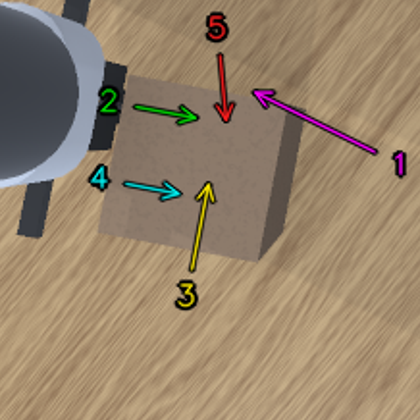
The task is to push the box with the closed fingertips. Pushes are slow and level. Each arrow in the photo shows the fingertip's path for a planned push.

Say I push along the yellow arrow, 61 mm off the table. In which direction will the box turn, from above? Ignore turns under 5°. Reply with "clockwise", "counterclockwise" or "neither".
neither
